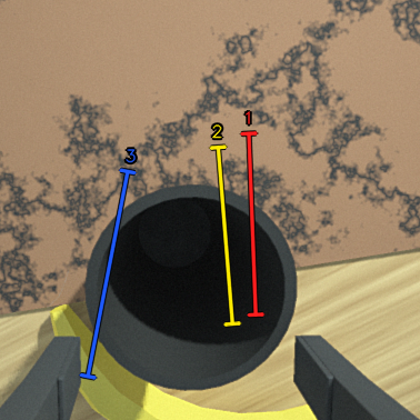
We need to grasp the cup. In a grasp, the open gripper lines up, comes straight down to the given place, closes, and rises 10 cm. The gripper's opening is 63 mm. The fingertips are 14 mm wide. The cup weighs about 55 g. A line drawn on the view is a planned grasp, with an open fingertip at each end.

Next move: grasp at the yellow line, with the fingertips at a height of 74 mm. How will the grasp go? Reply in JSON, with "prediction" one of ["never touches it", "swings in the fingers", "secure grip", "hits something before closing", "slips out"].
{"prediction": "hits something before closing"}
